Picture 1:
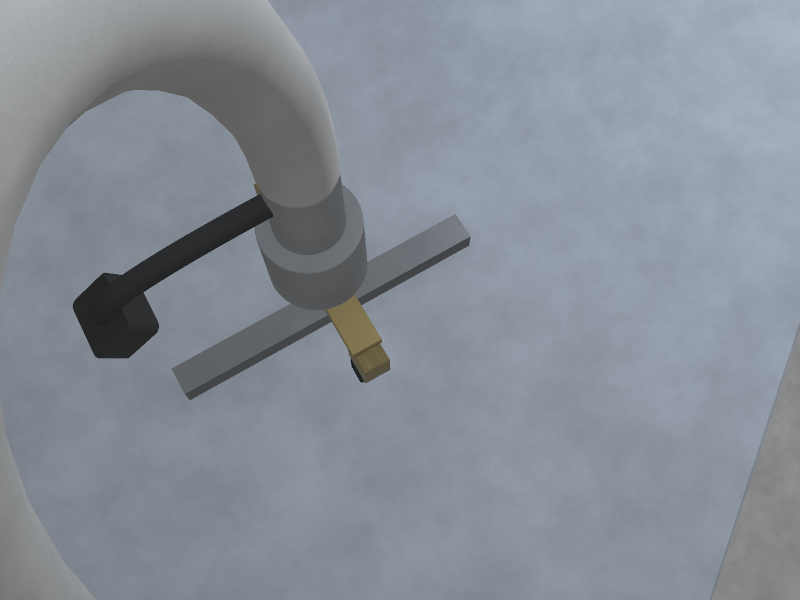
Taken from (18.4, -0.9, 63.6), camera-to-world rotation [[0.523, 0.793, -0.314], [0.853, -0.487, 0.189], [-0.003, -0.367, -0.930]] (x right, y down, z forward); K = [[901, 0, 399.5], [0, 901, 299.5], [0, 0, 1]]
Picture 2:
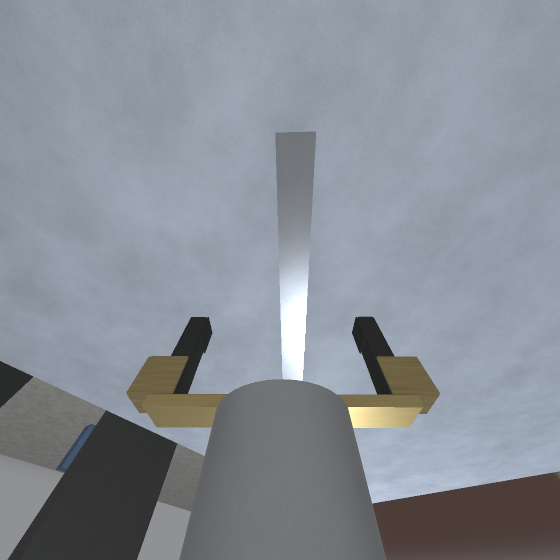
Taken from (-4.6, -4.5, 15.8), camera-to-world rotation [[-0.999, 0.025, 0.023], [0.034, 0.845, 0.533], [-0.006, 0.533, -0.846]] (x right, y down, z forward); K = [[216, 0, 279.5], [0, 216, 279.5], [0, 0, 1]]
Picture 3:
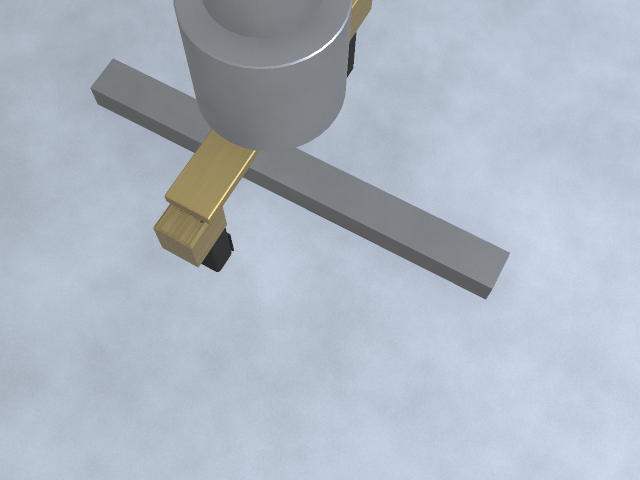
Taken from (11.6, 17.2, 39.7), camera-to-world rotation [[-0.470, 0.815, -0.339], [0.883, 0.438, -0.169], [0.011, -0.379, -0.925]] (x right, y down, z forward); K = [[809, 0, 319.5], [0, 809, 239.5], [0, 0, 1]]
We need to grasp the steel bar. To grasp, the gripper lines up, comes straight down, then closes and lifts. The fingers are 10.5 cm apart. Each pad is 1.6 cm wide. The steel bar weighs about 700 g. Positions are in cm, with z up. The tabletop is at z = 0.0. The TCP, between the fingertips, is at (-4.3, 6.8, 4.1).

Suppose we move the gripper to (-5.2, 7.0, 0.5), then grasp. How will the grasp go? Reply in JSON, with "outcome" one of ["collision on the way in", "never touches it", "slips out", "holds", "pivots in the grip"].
{"outcome": "holds"}

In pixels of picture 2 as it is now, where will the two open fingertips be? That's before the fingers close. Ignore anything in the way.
(232, 297) and (351, 297)

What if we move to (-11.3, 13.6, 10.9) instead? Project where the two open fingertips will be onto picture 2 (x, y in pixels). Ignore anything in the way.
(312, 478) and (479, 479)

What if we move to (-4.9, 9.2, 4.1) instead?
(223, 347) and (355, 347)

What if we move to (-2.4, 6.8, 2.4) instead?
(192, 310) and (322, 310)
